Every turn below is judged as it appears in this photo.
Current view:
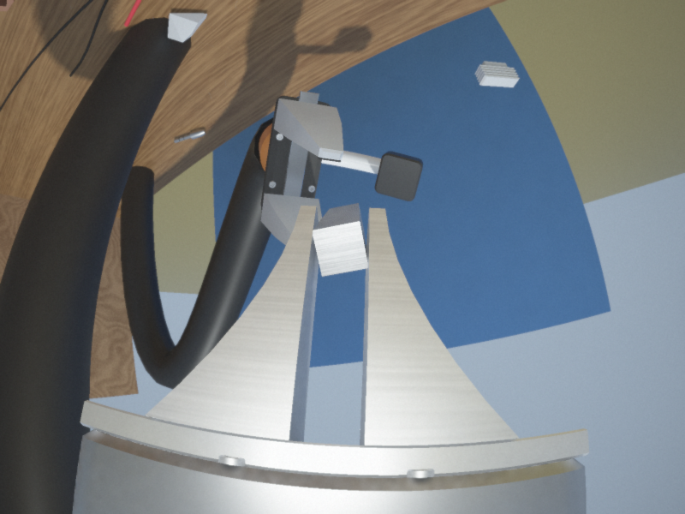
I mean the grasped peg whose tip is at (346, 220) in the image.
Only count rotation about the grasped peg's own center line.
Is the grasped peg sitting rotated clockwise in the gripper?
No
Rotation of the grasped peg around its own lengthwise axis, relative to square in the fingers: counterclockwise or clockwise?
Counterclockwise
